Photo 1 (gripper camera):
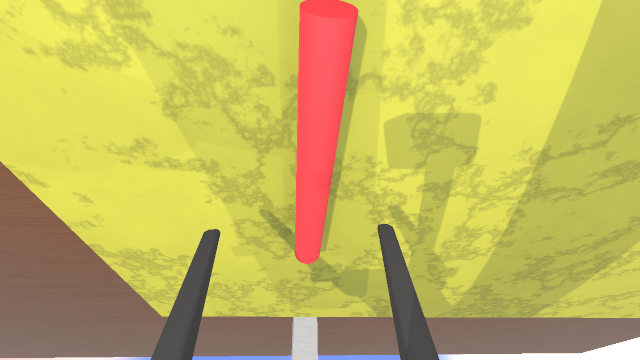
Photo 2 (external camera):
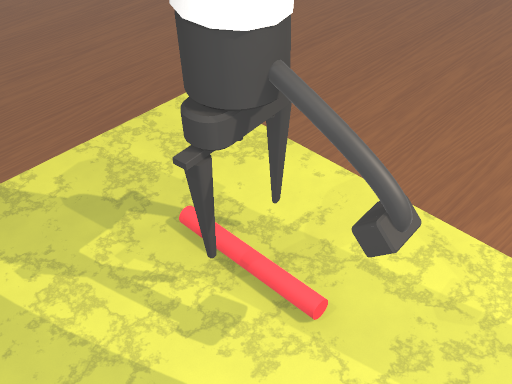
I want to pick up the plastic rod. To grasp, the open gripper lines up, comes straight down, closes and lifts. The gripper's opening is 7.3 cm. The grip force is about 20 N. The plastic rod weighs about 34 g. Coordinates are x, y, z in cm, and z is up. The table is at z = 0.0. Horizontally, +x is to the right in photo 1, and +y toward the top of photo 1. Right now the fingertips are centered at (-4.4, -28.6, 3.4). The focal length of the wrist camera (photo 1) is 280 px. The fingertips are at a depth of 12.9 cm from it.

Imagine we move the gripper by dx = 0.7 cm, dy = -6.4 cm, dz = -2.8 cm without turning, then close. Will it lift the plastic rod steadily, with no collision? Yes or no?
Yes
